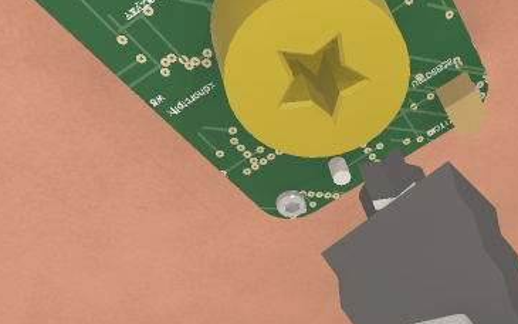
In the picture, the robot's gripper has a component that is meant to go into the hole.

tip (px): (386, 173)
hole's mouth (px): (321, 81)
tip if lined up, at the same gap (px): (341, 136)
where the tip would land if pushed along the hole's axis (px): (364, 120)
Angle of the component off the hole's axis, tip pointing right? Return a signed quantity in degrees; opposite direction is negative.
-1.5
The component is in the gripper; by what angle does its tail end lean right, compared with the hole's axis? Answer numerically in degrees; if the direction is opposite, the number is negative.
1.5
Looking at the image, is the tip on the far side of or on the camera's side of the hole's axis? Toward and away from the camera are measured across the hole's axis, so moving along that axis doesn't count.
far side
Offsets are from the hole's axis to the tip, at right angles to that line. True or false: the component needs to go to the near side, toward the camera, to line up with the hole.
True
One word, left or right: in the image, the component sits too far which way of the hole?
right
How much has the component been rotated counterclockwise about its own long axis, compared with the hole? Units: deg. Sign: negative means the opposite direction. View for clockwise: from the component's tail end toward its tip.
8.0
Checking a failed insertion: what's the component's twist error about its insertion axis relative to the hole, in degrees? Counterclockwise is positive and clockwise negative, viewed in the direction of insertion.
8.0°
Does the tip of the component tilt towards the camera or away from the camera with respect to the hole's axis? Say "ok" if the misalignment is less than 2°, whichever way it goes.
towards
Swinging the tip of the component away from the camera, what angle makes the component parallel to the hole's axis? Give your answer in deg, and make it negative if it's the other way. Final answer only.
7.2
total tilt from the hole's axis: 7.3°
